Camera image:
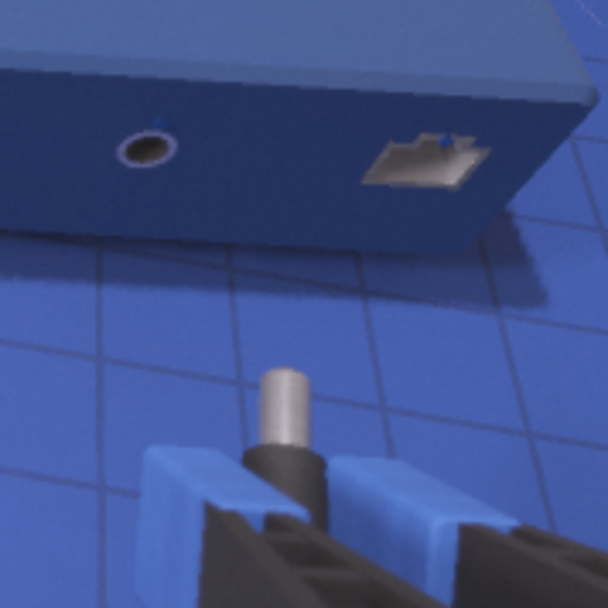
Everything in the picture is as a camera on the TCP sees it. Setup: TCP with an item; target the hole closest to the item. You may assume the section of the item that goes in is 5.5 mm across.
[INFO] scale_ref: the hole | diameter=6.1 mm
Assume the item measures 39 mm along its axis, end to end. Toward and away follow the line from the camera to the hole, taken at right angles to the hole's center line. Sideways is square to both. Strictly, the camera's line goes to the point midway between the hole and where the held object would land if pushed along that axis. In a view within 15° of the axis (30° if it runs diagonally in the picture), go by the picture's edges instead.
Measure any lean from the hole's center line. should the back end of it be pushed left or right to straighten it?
right
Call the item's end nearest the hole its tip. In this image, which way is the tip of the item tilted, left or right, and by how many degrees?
Right, 13 degrees
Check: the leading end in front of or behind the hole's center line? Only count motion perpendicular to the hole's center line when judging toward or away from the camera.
In front
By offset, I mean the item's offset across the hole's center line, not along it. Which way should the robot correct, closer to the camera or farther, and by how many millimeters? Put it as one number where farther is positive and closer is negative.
+4 mm
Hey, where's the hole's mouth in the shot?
x=146, y=149
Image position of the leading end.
x=285, y=376
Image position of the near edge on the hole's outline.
x=143, y=136
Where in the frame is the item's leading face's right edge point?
x=303, y=376
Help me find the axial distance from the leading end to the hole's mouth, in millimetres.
39
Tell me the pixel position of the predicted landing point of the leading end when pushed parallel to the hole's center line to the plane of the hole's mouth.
x=215, y=117
